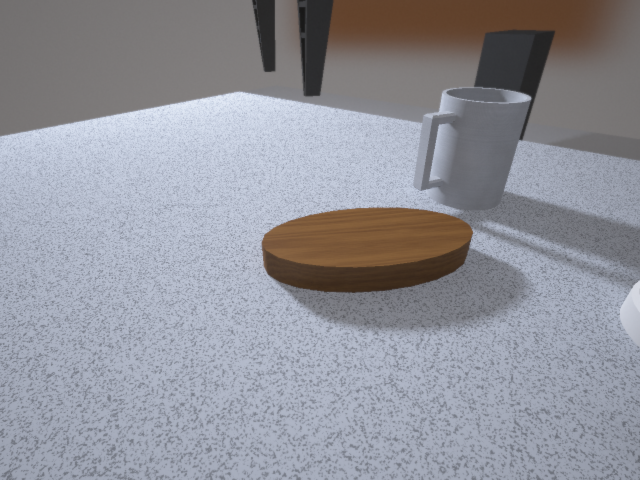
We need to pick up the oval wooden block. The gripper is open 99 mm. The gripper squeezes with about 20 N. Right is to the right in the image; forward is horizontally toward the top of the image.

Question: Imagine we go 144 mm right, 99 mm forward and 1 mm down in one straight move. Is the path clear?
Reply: Yes.
